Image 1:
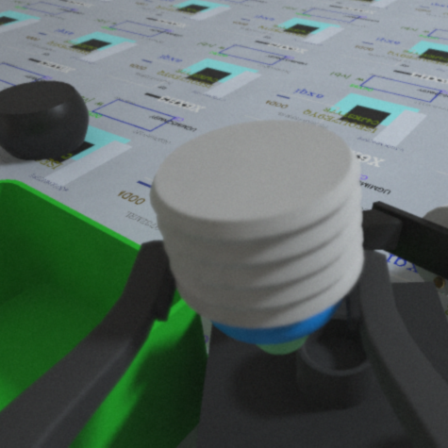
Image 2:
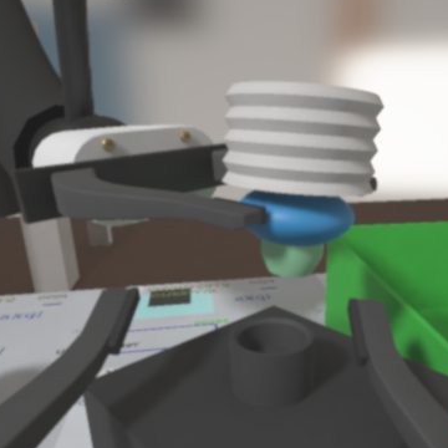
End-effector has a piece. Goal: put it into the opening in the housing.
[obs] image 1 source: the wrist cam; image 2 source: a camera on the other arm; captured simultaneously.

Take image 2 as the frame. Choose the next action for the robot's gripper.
Tilt the piece's upper end 4 degrees left and 3 degrees towards the camera, pivoting on its tip. Move the piece 5.1 mm left and 16.0 mm towards the camera. Then slide it straight in.
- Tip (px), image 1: [281, 334]
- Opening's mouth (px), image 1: [337, 340]
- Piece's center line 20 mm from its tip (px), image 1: [271, 273]
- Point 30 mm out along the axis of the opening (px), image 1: [342, 257]
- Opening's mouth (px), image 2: [271, 334]
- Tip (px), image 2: [290, 270]
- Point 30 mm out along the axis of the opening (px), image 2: [270, 223]
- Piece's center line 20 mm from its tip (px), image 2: [295, 201]
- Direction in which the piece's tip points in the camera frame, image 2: [-0.07, 0.95, 0.29]
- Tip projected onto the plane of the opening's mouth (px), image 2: [289, 309]
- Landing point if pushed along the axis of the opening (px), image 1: [282, 365]
